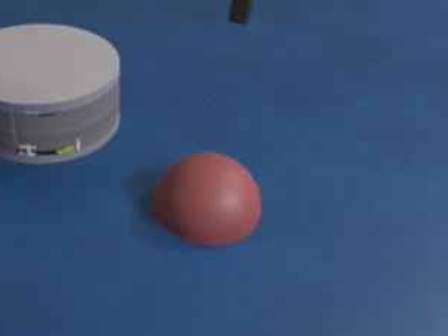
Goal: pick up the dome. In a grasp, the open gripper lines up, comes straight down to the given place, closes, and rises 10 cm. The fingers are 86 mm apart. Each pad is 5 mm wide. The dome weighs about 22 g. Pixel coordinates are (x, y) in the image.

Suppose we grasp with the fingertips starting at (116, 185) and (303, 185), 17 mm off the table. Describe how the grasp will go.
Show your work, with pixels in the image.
Way in: clear.
The fingers overlap it by 9 mm from their tips.
They meet a corner or a slope.
That's too steep for friction to hold.
Answer: It slips out of the fingers as they lift.
